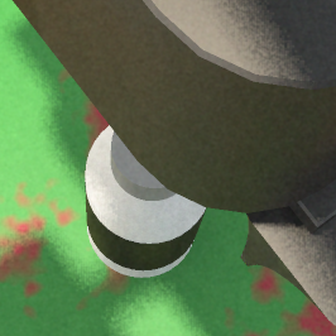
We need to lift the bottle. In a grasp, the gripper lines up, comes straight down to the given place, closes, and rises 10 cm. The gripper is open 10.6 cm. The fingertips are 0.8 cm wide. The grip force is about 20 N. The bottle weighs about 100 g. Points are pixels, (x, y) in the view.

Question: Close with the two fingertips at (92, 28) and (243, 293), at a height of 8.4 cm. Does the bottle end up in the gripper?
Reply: Yes
